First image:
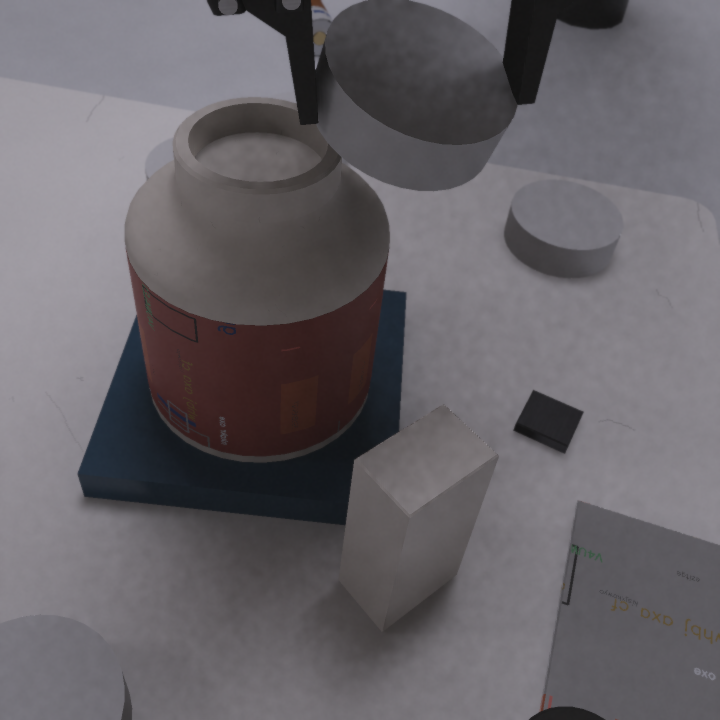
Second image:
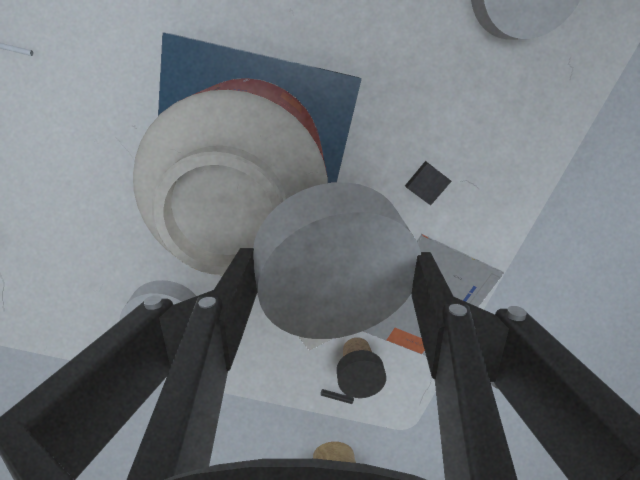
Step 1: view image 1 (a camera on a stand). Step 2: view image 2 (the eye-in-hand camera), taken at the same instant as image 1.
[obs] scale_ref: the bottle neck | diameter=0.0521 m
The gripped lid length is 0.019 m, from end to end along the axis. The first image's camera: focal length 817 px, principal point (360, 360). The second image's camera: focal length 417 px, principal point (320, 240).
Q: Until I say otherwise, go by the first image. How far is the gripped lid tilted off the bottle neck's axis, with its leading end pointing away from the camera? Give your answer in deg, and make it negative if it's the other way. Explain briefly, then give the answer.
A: Leading end at (402, 117)
10 mm back along its center line: (413, 91)
If it were straight, that would be at (406, 86)
The difference has a component of 3.4 px towards the camera
At about 1.81 px/mm, that's 3.4 / 1.81 = 1.9 mm
Its tail end leans asin(1.9 / 10) = 11° that way, so its leading end points away from the camera
Answer: 11
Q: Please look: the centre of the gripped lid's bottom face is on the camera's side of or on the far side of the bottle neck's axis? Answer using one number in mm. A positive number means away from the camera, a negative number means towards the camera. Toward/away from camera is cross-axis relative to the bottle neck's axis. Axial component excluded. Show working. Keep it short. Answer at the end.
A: The first image: leading end at (402, 117), bottle neck at (258, 140)
The second image: leading end at (329, 249), bottle neck at (219, 218)
Let g be the gap along the axis, d the offset away from the first image's camera, and s the offset to the right in the first image
s ≈ 43.0 mm
In the first image it looks 7.4 mm out along the axis: 0.84 g + 0.54 d - 0.05 s = 7.4
In the second image it looks -6.9 mm out along the axis: 0.41 g - 0.85 d - 0.32 s = -6.9
Solving: g = 12.6 mm, d = -2.0 mm
Answer: -2.0
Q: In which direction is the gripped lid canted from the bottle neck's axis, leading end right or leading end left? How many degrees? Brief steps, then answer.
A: Leading end at (402, 117)
10 mm back along its center line: (413, 91)
If it were straight, that would be at (406, 86)
The difference has a component of 7.0 px right
At about 3.46 px/mm, that's 7.0 / 3.46 = 2.0 mm
Its tail end leans asin(2.0 / 10) = 12° that way, so its leading end points left
Answer: left, 12°
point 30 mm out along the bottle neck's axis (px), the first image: (257, 47)
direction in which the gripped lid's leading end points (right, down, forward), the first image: [-0.28, 0.49, 0.83]
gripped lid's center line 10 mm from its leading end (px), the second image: (335, 266)
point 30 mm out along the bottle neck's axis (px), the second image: (202, 253)
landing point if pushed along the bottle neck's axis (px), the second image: (327, 235)
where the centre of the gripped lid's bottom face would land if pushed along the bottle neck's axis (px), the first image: (397, 153)
